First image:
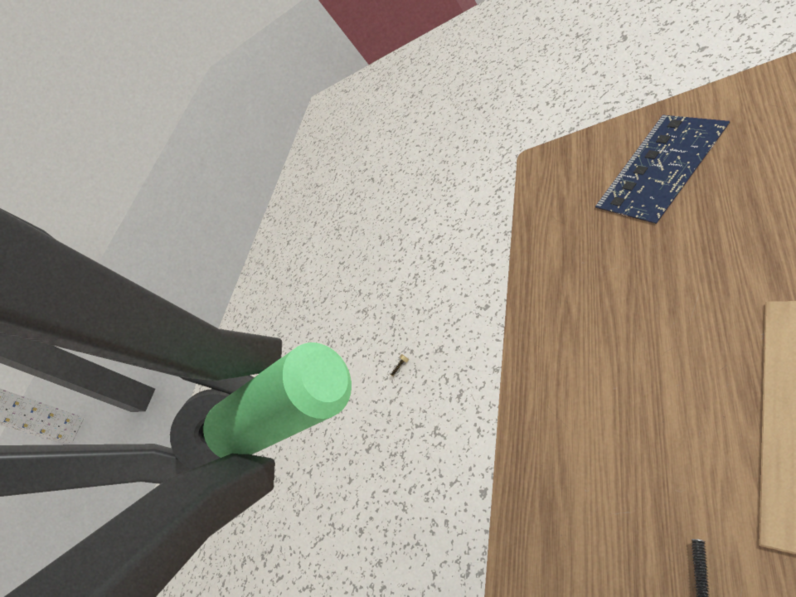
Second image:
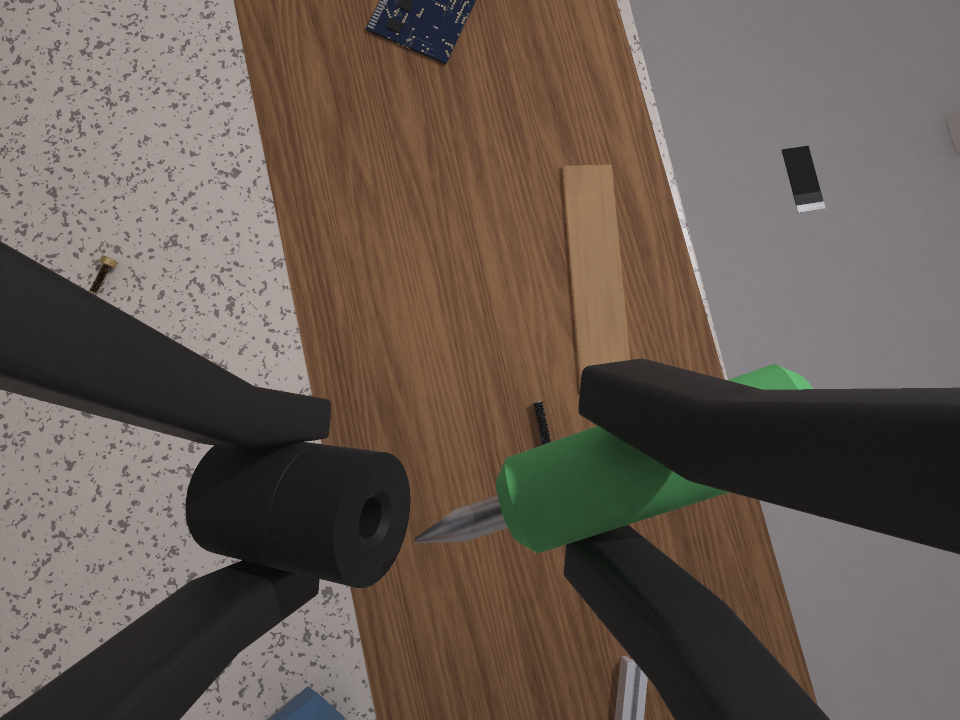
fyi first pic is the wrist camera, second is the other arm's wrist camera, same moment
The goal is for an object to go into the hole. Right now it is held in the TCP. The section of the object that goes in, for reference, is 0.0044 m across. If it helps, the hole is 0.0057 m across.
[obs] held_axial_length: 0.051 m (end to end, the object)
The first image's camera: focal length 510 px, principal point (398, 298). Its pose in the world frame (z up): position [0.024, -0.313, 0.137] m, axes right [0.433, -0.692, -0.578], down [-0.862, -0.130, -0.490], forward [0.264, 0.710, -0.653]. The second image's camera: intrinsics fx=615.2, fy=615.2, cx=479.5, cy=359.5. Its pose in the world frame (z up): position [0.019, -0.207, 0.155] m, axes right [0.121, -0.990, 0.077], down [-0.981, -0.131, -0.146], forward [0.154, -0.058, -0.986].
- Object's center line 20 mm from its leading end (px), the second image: (558, 492)
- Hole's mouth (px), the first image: (211, 432)
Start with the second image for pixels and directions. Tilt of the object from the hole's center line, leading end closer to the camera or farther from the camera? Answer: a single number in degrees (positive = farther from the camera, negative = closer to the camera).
-5
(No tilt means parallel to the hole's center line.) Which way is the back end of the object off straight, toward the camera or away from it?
Away from the camera, by 5°.
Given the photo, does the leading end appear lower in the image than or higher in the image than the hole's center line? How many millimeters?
2 mm lower
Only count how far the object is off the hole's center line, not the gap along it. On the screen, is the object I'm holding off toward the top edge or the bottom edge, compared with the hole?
bottom
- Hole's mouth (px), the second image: (375, 518)
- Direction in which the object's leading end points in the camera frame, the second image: [-0.92, 0.35, 0.17]
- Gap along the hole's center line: 6 mm
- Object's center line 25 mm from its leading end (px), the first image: (254, 417)
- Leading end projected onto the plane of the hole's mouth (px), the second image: (374, 532)
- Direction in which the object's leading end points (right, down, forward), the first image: [-0.61, 0.40, 0.68]
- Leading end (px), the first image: (207, 444)
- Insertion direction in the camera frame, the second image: [-0.91, -0.05, 0.42]
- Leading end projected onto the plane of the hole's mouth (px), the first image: (208, 440)
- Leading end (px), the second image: (415, 540)
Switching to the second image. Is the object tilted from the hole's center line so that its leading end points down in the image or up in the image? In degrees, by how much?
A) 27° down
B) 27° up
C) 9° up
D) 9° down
A
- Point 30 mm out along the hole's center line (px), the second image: (593, 558)
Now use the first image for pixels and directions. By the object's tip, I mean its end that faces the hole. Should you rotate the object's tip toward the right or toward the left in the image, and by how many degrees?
Toward the right, 19°
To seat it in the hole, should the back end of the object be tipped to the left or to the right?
left
